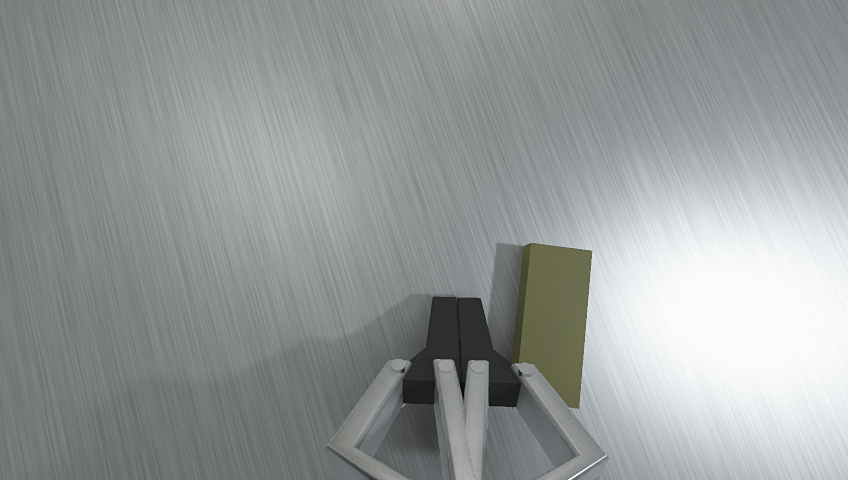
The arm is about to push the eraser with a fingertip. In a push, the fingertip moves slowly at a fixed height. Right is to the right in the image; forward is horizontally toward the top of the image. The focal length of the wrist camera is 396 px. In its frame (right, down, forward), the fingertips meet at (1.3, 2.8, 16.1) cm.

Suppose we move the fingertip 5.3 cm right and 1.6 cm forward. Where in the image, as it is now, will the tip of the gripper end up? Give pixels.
(584, 268)

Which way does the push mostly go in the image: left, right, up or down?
right

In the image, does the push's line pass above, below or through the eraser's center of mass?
Above it

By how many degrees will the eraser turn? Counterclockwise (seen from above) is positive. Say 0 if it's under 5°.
-26
